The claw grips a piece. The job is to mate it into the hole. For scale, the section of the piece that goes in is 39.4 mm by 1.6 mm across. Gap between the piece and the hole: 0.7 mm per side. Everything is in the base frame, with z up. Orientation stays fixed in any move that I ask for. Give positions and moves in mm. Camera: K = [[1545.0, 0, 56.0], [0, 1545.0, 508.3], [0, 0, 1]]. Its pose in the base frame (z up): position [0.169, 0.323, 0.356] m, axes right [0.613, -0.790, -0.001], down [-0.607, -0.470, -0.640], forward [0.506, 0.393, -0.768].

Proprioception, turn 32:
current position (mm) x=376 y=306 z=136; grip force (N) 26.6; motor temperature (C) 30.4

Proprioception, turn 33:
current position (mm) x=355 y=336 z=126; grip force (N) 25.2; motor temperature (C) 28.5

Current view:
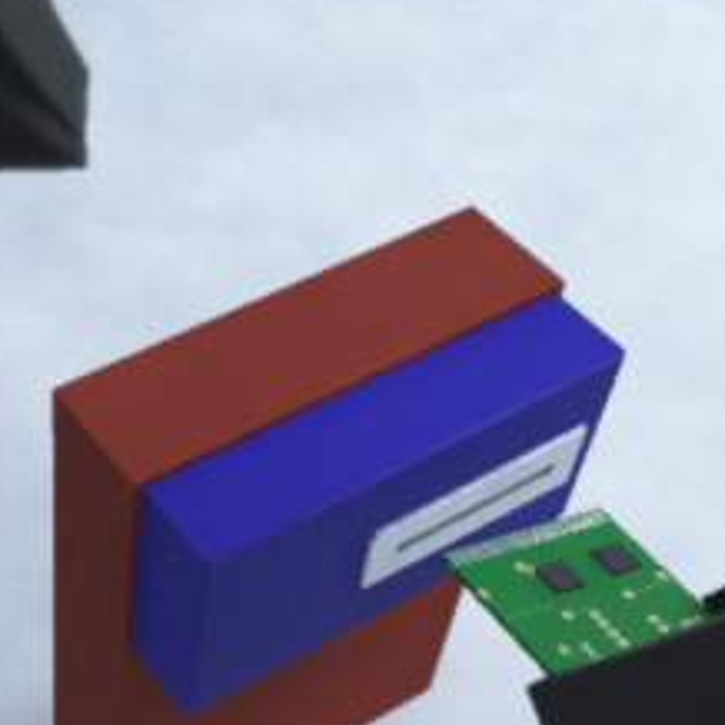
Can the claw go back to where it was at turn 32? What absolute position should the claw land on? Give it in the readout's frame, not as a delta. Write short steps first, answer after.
Now at x=355 y=336 z=126
Move by x=21 y=-30 z=10
x: 355 + 21 = 376
y: 336 - 30 = 306
z: 126 + 10 = 136
=> x=376 y=306 z=136
